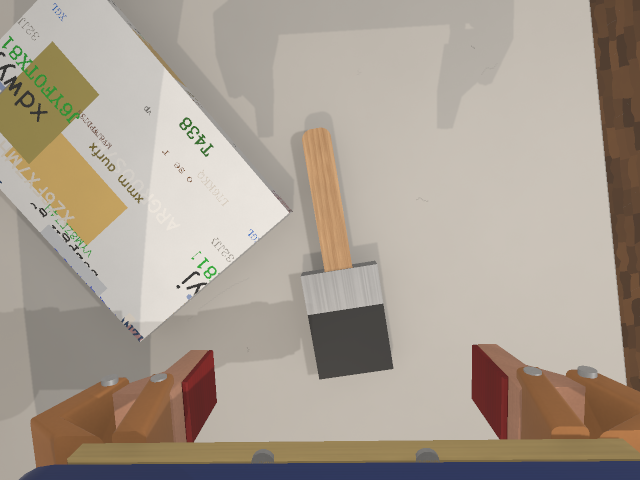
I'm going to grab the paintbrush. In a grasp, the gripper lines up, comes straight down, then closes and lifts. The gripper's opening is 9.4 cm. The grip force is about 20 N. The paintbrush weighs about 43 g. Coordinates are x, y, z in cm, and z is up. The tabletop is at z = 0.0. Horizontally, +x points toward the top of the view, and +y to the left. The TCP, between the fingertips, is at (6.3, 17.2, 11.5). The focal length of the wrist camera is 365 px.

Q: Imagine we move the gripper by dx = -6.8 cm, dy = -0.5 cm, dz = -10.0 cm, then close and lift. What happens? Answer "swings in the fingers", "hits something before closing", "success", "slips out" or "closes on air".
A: closes on air

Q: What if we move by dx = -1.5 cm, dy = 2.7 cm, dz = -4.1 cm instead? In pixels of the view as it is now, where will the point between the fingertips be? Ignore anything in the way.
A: (284, 362)

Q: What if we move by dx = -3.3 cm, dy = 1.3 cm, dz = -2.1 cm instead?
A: (310, 422)

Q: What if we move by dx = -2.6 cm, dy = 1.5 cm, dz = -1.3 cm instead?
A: (303, 417)

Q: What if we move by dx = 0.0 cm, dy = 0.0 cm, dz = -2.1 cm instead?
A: (340, 350)

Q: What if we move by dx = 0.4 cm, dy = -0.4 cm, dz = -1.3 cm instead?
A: (350, 349)

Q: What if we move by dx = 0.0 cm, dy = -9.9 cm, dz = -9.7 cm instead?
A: (498, 302)

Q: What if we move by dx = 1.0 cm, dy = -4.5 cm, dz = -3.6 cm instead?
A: (438, 318)

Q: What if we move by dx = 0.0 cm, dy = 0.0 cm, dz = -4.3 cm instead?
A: (339, 331)
